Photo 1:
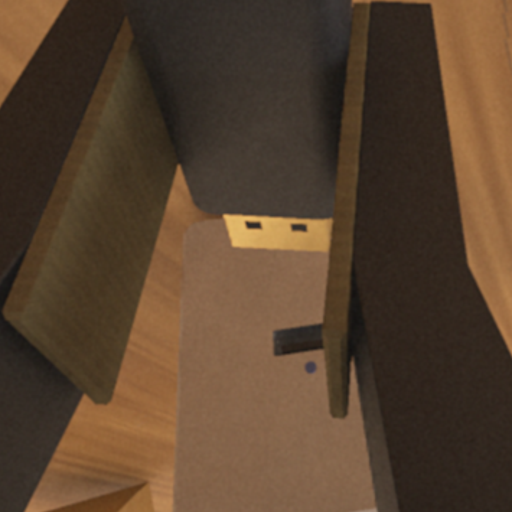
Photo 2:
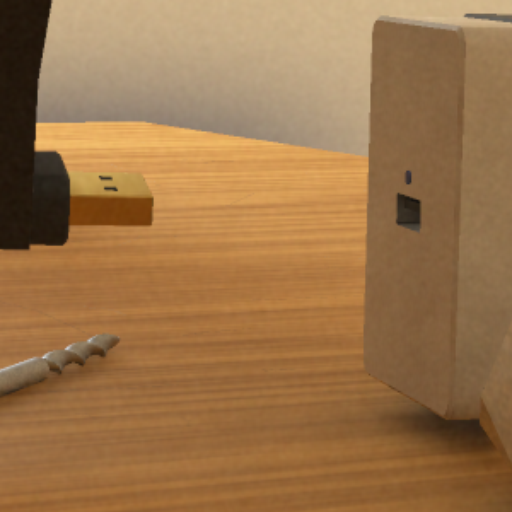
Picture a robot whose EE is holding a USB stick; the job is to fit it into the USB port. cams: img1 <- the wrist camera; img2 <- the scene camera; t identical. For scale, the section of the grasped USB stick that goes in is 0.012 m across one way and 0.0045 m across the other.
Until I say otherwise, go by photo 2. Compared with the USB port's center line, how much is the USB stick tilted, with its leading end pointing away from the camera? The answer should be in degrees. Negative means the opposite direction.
-3.1

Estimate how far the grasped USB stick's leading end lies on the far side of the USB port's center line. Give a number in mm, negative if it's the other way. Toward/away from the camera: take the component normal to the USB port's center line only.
0.8

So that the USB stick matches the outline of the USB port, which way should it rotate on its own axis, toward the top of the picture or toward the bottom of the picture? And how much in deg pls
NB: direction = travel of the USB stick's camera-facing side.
up, 11.0°

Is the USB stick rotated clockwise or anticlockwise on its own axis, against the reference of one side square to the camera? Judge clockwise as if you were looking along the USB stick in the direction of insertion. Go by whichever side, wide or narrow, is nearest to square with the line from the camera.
clockwise

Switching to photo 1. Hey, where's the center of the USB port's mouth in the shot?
[308, 338]

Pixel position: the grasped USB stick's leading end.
[282, 234]

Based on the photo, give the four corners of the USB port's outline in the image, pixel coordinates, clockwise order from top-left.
[272, 330], [341, 319], [344, 346], [273, 356]

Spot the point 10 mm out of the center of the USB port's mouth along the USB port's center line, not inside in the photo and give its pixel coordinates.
[301, 314]

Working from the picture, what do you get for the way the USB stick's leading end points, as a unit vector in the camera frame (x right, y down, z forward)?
[-0.02, 0.62, 0.78]

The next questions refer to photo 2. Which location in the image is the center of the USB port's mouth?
[408, 212]

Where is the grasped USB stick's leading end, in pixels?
[147, 199]

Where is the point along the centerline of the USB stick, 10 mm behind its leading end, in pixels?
[77, 198]

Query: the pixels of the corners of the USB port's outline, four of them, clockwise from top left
[397, 192], [421, 200], [420, 233], [396, 224]

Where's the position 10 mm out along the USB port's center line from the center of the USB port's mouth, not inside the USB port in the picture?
[342, 212]

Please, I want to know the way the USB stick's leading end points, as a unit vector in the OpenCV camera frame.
[0.97, 0.00, 0.23]

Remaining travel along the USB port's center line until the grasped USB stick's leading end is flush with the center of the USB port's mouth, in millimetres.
38.7 mm

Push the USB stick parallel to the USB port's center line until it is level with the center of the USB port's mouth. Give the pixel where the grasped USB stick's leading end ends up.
[407, 199]

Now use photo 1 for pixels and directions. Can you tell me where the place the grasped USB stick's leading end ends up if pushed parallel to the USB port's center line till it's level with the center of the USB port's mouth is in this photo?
[314, 347]

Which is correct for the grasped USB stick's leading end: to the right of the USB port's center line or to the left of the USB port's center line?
right
